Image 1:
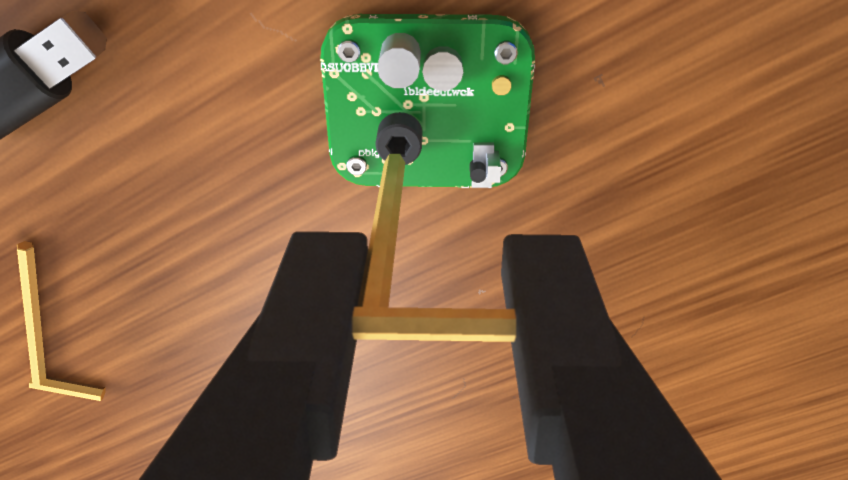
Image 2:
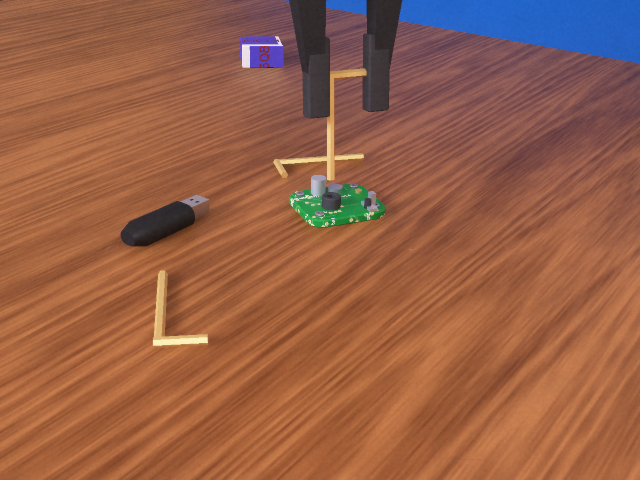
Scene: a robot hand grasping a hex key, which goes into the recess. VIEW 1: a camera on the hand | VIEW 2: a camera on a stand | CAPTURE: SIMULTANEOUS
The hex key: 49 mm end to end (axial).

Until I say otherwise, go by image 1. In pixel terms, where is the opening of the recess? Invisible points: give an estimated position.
(398, 146)
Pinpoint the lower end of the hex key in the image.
(394, 162)
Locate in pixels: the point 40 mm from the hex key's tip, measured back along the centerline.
(375, 287)
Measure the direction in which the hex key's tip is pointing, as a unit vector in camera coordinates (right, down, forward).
[0.02, -0.50, 0.87]
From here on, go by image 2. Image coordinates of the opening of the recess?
(331, 195)
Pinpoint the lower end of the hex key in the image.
(330, 179)
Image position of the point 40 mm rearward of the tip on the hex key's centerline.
(330, 92)
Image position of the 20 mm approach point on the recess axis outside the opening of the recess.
(333, 154)
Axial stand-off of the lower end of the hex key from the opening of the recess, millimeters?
7.6 mm
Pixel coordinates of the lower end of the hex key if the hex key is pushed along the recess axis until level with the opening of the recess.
(330, 194)
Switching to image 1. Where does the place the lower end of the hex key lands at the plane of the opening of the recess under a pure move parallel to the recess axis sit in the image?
(397, 142)
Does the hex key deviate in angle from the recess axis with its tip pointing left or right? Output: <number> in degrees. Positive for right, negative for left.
1
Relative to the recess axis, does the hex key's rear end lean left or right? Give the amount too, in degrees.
left, 1 degree
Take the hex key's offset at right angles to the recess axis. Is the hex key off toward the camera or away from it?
toward
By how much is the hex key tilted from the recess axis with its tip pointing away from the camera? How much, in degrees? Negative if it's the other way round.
6
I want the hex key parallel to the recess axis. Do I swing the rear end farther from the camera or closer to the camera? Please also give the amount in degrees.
farther, 6 degrees
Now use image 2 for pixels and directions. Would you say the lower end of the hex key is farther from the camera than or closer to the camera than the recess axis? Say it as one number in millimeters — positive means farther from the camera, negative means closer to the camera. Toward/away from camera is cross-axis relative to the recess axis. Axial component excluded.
0.7
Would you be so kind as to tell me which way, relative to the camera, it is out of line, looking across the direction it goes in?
Away from the camera
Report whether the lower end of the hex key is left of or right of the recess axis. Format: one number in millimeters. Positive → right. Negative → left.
-0.6
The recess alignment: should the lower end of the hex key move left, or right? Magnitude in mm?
right, 0.6 mm
